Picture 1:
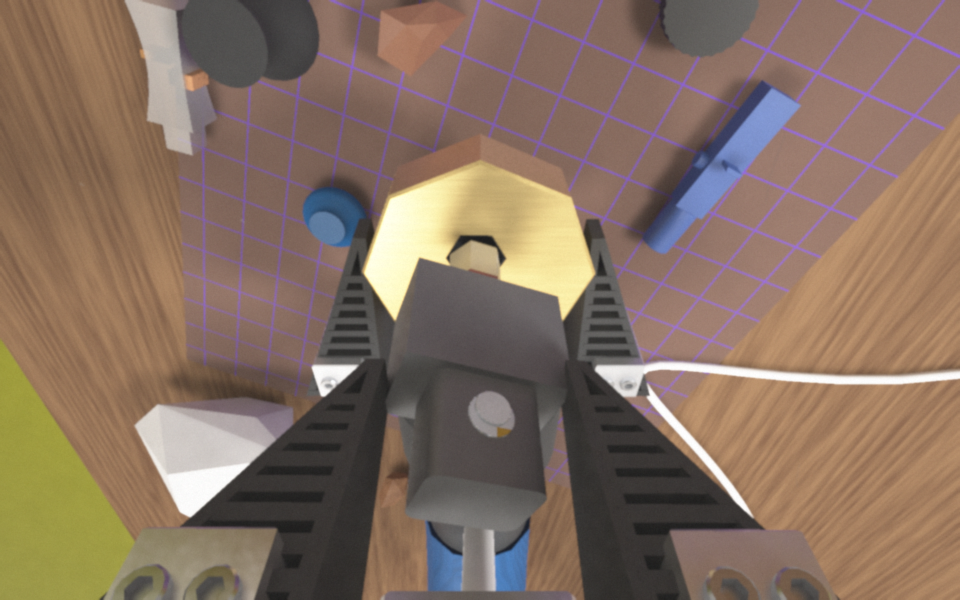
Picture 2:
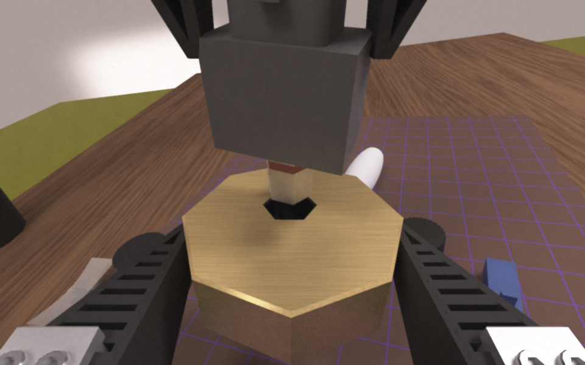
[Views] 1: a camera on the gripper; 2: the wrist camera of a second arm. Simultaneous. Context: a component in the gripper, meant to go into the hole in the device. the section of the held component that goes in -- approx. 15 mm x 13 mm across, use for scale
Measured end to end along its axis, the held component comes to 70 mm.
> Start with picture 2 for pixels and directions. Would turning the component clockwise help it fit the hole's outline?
No.
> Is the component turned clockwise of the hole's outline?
Yes.
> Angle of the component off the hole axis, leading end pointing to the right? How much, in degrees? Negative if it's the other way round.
0
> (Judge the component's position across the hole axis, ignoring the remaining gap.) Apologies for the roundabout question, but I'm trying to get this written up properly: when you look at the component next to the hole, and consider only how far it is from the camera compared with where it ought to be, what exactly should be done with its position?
Move it closer to the camera
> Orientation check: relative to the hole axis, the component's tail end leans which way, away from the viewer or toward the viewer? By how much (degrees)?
Toward, 7°
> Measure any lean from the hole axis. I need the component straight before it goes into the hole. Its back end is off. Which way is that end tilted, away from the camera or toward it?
Toward the camera.
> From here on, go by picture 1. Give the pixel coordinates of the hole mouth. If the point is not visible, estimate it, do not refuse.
(476, 258)
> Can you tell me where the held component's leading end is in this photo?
(475, 260)
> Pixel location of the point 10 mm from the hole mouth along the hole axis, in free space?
(475, 277)
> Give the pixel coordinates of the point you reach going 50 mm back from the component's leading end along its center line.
(474, 410)
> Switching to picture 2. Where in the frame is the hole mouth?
(289, 204)
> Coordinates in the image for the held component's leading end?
(289, 190)
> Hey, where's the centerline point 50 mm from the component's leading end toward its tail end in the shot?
(288, 21)
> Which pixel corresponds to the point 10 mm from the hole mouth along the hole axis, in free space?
(289, 179)
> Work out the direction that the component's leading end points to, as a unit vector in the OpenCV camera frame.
[0.00, 0.78, 0.63]
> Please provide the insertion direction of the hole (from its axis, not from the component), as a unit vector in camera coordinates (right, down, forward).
[0.00, 0.85, 0.53]
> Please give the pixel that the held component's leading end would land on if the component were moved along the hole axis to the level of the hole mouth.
(289, 201)
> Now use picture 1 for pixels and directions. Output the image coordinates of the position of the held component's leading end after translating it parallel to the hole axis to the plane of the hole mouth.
(475, 252)
